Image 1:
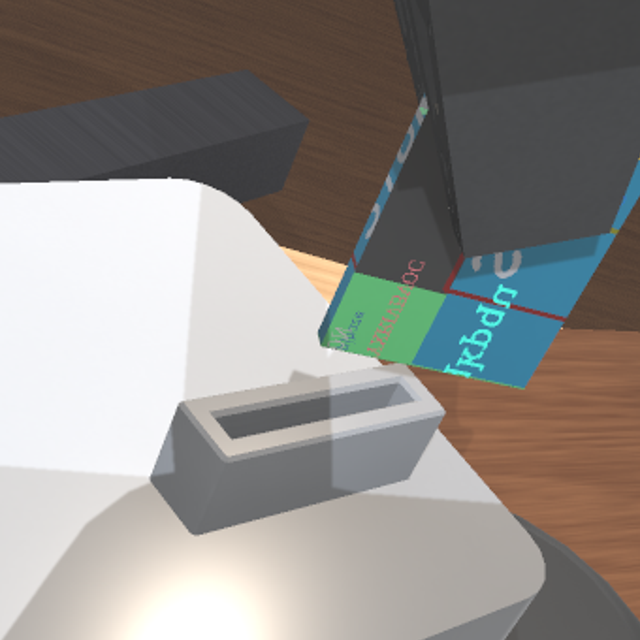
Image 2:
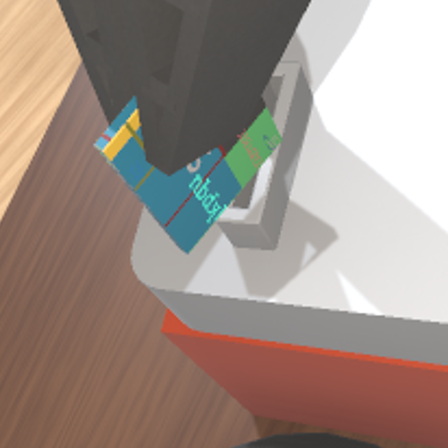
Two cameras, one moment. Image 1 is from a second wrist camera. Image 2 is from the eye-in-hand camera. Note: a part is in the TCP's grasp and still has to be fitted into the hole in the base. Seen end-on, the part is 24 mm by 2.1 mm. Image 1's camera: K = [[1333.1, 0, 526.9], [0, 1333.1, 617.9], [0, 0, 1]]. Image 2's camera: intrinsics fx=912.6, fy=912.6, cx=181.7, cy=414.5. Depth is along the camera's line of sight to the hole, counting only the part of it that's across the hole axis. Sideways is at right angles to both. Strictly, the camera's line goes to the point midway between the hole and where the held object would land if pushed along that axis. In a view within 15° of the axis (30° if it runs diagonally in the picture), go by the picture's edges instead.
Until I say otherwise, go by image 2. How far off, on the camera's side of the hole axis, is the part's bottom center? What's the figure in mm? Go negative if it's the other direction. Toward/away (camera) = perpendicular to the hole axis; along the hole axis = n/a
9.2
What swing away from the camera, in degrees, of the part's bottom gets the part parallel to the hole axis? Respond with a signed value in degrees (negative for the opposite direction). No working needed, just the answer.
0
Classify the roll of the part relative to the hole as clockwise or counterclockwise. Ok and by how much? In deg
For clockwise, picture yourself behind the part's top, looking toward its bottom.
27° clockwise
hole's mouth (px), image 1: [322, 405]
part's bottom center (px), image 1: [423, 363]
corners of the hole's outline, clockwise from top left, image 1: [215, 414], [400, 379], [417, 397], [232, 435]
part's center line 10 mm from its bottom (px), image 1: [462, 290]
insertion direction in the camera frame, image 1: [-0.45, 0.63, 0.63]
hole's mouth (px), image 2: [256, 139]
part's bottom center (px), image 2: [230, 195]
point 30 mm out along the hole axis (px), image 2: [195, 25]
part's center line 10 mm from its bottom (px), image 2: [210, 163]
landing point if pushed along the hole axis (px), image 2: [238, 206]
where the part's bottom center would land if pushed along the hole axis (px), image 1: [409, 390]
